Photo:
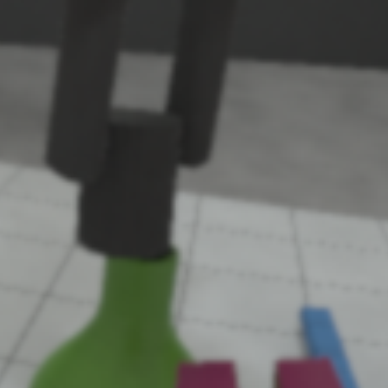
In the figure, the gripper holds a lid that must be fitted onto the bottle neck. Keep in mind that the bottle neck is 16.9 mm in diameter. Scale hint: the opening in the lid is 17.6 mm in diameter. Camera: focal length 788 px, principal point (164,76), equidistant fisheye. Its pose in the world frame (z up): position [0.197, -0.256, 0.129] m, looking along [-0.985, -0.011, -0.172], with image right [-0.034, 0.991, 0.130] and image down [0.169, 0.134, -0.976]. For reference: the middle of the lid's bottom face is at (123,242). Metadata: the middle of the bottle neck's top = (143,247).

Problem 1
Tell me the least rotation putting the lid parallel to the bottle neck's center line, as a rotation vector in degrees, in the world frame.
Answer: [-3, 3, 0]
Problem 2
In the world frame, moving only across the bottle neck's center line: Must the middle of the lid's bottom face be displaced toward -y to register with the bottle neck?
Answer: No
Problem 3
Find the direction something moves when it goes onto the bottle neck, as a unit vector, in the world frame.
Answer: [0.00, 0.00, -1.00]
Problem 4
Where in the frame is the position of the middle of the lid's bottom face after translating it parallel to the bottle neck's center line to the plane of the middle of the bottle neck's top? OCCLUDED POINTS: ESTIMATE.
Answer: (122,246)
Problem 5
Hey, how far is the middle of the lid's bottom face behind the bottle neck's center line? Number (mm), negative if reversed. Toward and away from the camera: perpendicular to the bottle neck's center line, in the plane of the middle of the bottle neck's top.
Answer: -1
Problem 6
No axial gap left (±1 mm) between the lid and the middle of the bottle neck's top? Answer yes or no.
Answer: Yes
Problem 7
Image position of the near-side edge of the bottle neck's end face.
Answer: (142,262)
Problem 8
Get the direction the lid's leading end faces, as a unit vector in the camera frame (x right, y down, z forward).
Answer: [-0.08, 0.99, 0.13]
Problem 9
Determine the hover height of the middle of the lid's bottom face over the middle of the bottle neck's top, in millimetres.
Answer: 1
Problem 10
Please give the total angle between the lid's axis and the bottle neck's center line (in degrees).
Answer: 4.0
